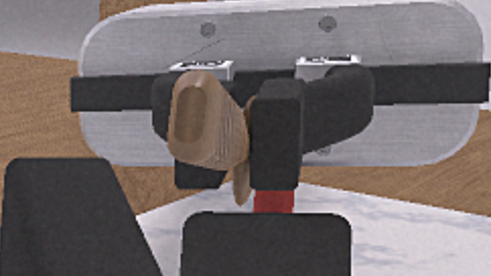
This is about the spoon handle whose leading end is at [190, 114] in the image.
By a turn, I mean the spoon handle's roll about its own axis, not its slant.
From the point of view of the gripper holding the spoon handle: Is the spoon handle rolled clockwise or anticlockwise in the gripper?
Anticlockwise
